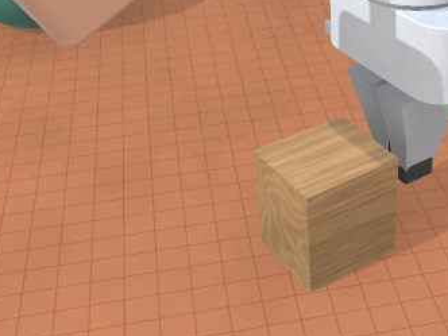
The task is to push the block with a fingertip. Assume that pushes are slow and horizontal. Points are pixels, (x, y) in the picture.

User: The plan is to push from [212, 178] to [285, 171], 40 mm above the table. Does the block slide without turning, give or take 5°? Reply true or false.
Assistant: true
